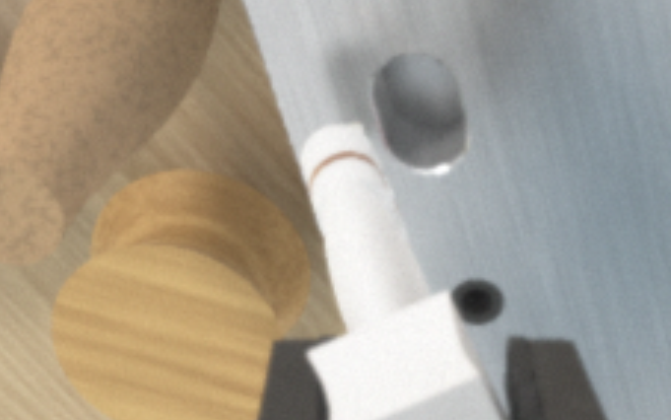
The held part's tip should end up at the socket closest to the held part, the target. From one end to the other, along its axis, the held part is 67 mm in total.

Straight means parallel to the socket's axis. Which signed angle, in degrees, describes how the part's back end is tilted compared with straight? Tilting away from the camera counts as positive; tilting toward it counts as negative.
-3°

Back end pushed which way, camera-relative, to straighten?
Away from the camera.

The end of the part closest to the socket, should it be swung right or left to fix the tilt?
It should be swung right.

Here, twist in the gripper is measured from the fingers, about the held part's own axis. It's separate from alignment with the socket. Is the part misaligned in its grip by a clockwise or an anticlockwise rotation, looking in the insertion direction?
Anticlockwise

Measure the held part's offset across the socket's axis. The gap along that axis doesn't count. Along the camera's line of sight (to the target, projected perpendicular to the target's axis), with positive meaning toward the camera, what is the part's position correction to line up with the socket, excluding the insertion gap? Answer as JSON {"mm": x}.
{"mm": 4}

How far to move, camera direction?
4 mm toward the camera.

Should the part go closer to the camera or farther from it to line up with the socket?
Closer

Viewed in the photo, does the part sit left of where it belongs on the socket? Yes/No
Yes

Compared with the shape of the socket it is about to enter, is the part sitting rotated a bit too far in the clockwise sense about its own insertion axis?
No

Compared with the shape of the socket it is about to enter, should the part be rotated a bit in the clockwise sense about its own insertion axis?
Yes
